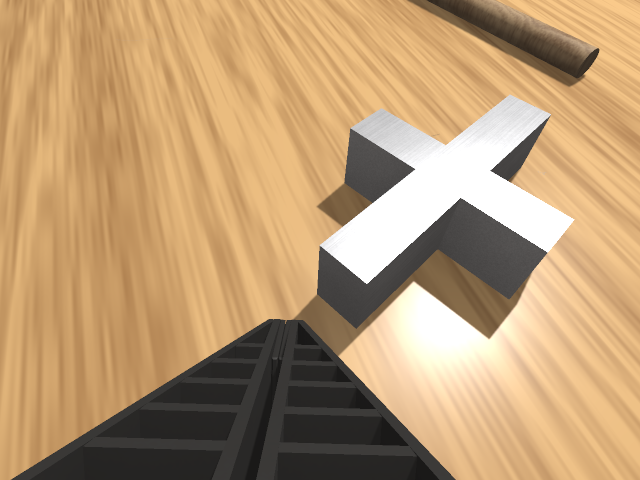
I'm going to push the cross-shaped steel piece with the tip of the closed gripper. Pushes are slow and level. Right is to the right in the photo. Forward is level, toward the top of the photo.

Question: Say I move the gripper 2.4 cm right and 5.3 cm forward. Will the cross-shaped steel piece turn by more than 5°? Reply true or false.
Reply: true

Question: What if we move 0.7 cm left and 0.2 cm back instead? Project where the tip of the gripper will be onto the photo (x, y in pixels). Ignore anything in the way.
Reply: (261, 347)

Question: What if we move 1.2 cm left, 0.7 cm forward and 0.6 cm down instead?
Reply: (249, 327)
